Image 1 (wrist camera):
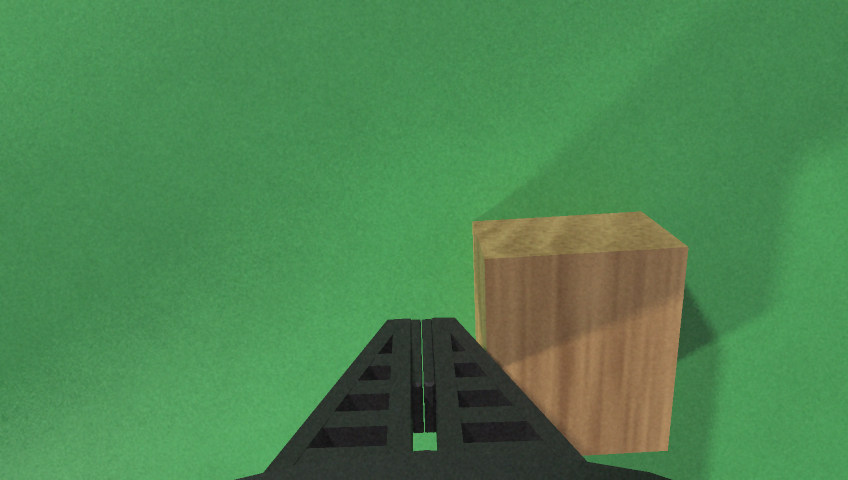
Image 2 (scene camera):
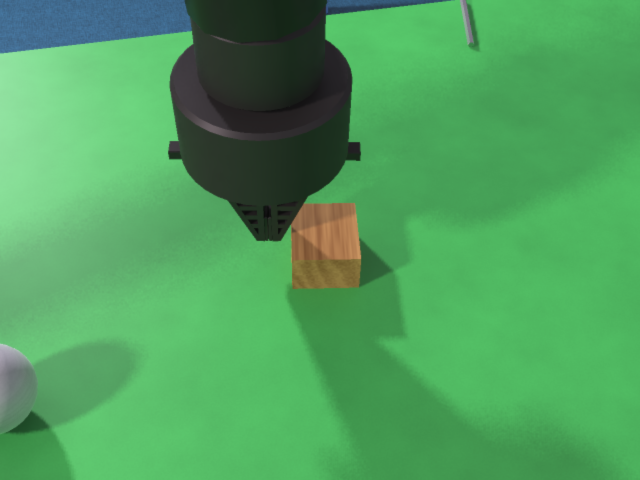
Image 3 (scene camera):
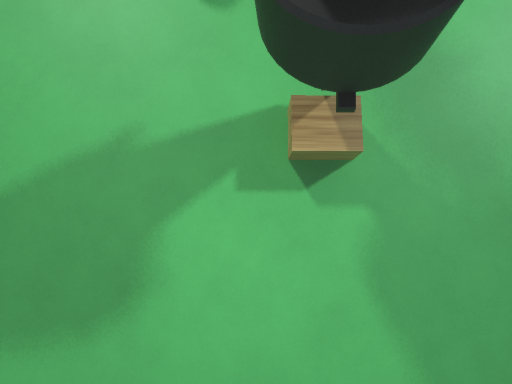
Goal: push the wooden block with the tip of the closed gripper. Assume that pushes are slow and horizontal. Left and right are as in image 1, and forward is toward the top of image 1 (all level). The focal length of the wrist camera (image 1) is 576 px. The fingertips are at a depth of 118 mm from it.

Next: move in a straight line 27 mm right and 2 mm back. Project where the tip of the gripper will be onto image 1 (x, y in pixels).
(553, 347)

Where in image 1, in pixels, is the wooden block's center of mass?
(567, 332)

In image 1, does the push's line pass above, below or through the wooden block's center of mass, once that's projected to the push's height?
Through it

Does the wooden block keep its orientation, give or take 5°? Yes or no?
Yes
